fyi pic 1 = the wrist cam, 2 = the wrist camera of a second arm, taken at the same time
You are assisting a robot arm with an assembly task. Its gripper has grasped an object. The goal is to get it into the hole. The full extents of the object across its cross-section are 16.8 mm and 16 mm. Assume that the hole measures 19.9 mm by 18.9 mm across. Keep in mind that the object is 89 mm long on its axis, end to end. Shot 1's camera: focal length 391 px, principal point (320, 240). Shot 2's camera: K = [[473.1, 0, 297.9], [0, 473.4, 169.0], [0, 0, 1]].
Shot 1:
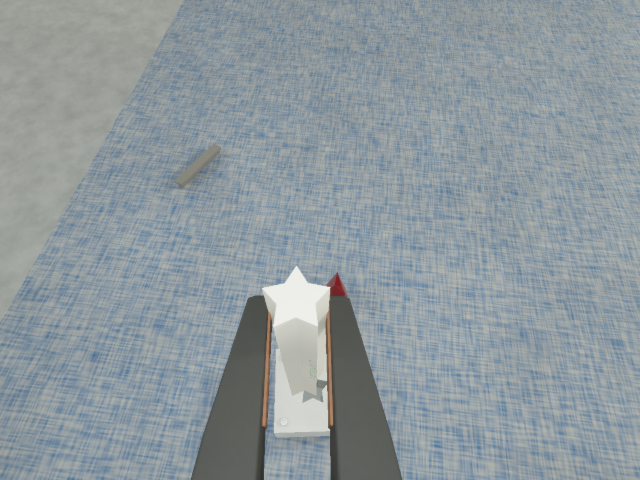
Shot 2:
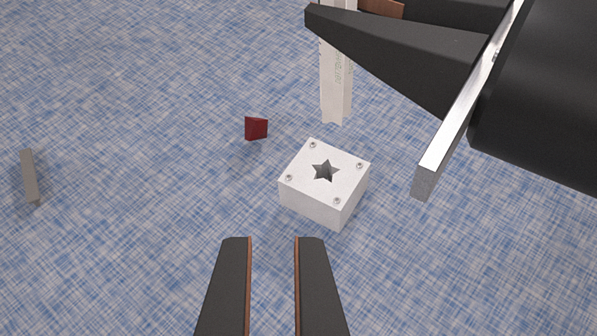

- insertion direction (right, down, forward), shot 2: [0.04, 0.58, 0.81]
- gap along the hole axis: 64 mm
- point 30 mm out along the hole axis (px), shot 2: (325, 142)
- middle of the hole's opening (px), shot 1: (312, 387)
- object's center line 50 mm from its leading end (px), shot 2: (335, 42)

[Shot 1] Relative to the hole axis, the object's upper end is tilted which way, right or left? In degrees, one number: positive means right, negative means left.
-1

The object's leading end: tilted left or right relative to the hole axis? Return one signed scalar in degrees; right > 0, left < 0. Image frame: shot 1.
1
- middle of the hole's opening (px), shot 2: (325, 170)
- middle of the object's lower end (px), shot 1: (304, 378)
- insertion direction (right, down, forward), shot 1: [-0.04, 0.52, 0.85]
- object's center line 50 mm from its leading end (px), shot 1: (300, 345)
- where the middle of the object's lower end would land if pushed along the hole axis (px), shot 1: (303, 402)
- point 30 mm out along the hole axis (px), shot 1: (313, 376)
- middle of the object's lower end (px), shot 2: (334, 114)
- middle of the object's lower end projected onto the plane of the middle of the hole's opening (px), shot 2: (332, 181)
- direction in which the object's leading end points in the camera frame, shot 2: [0.05, 0.57, 0.82]

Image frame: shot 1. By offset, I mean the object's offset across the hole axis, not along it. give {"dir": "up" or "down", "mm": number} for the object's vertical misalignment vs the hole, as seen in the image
{"dir": "down", "mm": 8}
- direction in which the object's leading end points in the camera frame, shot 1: [-0.01, 0.52, 0.85]

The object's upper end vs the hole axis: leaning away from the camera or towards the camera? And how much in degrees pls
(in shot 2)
towards, 1°

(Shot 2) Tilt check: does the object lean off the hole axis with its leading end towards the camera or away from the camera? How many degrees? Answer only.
away, 1°
